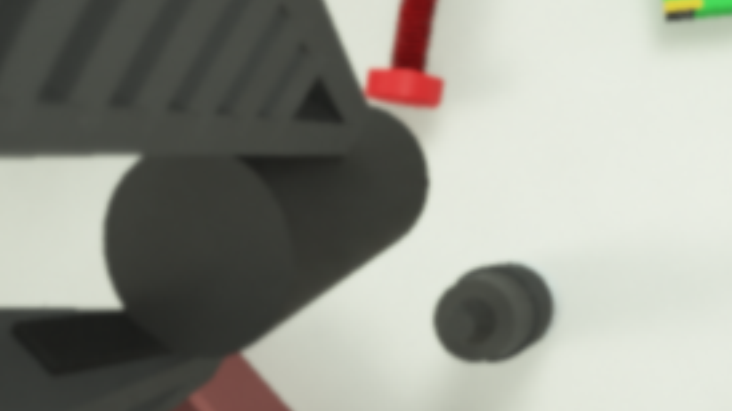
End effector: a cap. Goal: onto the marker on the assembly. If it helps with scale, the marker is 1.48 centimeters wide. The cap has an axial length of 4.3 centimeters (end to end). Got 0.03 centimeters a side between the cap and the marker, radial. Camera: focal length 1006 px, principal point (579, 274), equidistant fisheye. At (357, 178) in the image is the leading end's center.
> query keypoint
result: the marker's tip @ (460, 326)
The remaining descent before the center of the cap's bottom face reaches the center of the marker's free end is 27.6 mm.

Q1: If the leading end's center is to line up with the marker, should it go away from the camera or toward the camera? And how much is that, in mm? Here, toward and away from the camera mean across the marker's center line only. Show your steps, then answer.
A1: Leading end at (357, 178), marker at (460, 326)
Gap along the axis ≈ 27.6 mm
Pushed straight on, it lands at (419, 187)
Its miss has a component of 26.2 px away from the camera
Scale that way ≈ 6.4 px/mm
Offset = 26.2 / 6.4 = 4.1 mm
So: 4.1 mm toward
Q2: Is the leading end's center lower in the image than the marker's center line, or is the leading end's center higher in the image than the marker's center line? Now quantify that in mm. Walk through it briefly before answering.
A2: Leading end at (357, 178), marker at (460, 326)
Gap along the axis ≈ 27.6 mm
Pushed straight on, it lands at (419, 187)
Its miss has a component of 142.6 px up in the image
Scale that way ≈ 6.65 px/mm
Offset = 142.6 / 6.65 = 21.4 mm
So: 21.4 mm higher
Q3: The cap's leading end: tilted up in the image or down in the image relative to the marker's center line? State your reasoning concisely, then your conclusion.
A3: Leading end at (357, 178)
30 mm back along its center line: (255, 224)
If it were straight, that would be at (252, 164)
The difference has a component of 59.1 px down in the image
At about 10.32 px/mm, that's 59.1 / 10.32 = 5.7 mm
Its tail end leans asin(5.7 / 30) = 11° that way, so its leading end points up in the image
So: Up
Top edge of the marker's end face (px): (458, 311)
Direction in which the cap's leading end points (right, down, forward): [0.12, -0.24, 0.96]
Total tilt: 11°
